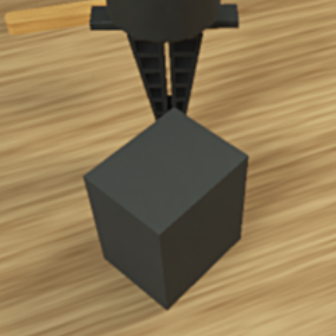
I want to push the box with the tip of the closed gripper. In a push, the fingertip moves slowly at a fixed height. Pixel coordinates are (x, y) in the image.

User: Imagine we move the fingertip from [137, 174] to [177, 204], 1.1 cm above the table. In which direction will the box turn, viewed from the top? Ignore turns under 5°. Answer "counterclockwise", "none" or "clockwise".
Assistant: clockwise
